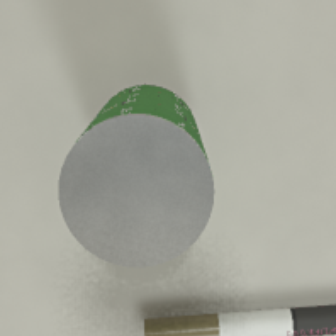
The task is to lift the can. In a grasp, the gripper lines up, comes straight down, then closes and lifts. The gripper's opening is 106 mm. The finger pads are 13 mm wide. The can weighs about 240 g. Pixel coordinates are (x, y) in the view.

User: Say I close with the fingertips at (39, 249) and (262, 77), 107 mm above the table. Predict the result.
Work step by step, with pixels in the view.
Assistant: Way in: clear.
The fingers overlap it by 27 mm from their tips.
Width at the pads: 53 mm
Once gripped, the pads press on it head-on.
Weight: about 240 g
Center of mass: (142, 158), 1 mm horizontally from the middle of where it's gripped
The pads can hold that.
Answer: It's held firmly, and lifts cleanly.
